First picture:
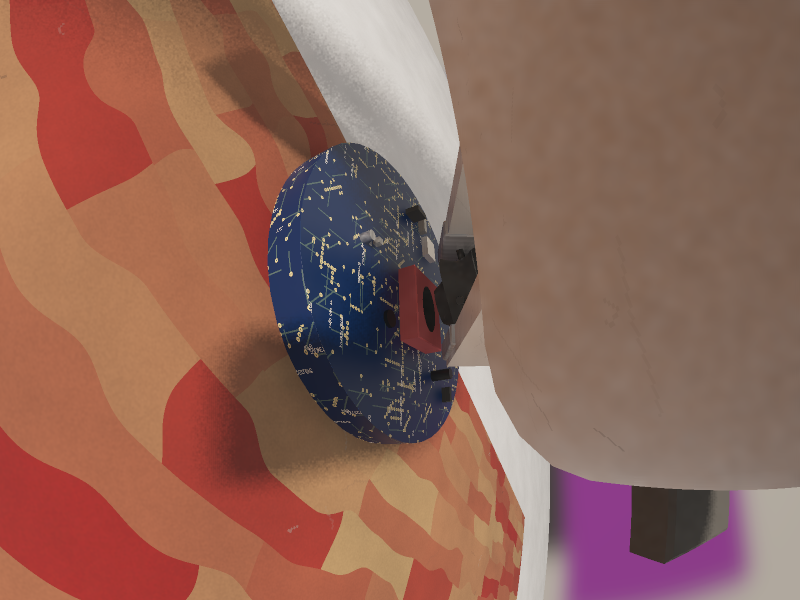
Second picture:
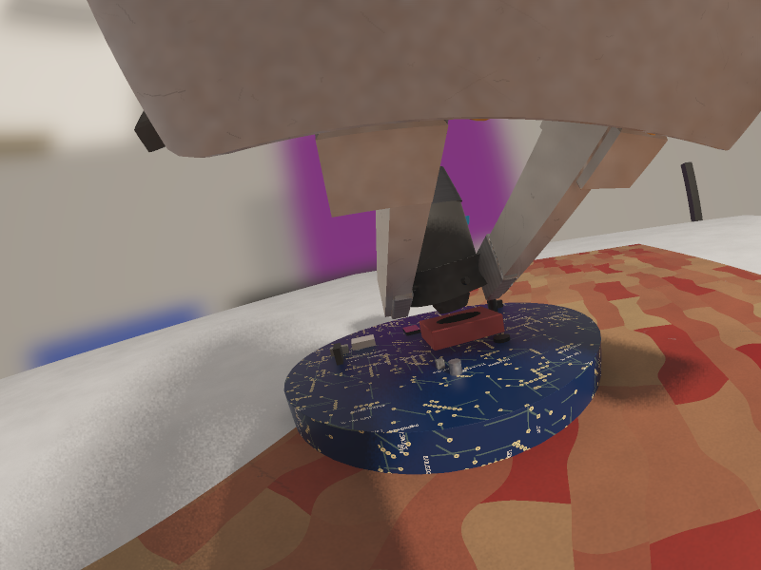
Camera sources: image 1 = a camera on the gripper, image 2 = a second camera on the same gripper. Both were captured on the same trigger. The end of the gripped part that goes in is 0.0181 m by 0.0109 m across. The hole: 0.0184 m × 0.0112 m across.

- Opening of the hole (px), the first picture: [429, 308]
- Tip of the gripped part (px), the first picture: [439, 306]
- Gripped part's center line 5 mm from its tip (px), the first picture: [452, 303]
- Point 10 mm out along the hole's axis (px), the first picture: [453, 302]
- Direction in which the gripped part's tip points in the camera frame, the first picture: [-0.90, 0.27, 0.35]
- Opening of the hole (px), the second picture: [458, 317]
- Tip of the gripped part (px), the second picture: [454, 308]
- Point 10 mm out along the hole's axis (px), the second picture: [454, 292]
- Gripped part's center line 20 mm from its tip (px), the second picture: [440, 259]
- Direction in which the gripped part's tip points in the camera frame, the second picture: [0.28, 0.96, 0.05]
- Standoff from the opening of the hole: 3.5 mm
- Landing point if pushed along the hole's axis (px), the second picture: [455, 317]
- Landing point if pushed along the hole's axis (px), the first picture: [431, 308]

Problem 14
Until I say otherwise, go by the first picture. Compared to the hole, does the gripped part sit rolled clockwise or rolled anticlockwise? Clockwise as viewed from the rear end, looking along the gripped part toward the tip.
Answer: Anticlockwise

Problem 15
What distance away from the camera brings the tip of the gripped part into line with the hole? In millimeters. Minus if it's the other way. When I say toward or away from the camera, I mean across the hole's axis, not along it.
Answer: -2.2

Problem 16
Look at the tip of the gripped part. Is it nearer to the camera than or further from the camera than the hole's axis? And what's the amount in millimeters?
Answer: 2.2 mm further

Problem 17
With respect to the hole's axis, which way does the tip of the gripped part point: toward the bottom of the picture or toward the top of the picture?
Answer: Down

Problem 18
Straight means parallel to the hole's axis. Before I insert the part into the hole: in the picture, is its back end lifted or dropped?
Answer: Lifted

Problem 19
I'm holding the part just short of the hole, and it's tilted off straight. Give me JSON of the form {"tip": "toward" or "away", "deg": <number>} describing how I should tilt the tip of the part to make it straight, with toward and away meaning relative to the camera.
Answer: {"tip": "away", "deg": 4}

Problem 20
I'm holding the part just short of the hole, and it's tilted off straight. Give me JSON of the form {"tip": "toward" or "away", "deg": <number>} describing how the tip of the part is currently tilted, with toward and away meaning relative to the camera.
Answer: {"tip": "toward", "deg": 4}

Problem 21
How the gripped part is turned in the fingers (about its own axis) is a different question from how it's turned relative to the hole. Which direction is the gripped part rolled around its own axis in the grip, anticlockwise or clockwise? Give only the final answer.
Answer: Anticlockwise

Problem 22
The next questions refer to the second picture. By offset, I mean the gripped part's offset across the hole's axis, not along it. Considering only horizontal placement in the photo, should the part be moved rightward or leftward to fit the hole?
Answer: It should be moved rightward.
